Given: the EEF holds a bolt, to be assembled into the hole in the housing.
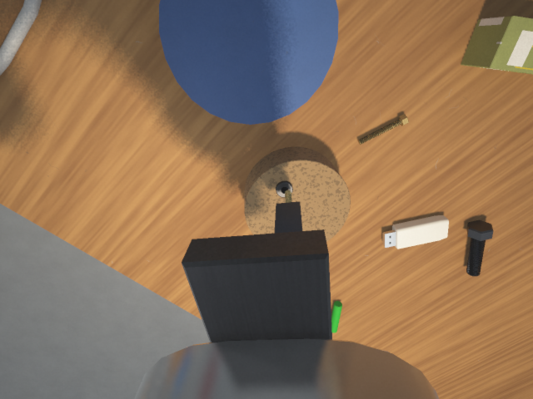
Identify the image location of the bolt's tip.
x=288, y=192

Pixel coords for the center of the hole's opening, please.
x=284, y=190

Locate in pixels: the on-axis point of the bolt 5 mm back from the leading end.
x=288, y=197

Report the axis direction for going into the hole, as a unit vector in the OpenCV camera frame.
[-0.06, -0.47, 0.88]

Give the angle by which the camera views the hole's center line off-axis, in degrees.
28°

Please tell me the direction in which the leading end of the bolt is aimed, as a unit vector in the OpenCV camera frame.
[0.04, -0.54, 0.84]

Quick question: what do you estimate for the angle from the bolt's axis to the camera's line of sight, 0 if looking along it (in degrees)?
33°

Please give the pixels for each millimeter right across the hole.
1.6

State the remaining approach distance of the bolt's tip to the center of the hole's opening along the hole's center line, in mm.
3.8 mm

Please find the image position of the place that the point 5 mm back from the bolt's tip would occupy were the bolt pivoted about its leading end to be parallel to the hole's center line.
x=289, y=196

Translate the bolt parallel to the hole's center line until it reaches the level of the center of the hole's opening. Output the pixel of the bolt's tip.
x=287, y=189

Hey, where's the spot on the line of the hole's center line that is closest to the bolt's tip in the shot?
x=285, y=193

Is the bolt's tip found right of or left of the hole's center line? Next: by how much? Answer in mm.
right, 1.7 mm

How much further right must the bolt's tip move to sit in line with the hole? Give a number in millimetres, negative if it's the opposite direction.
-1.7

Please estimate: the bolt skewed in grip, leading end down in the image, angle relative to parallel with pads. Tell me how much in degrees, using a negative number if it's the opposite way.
-4
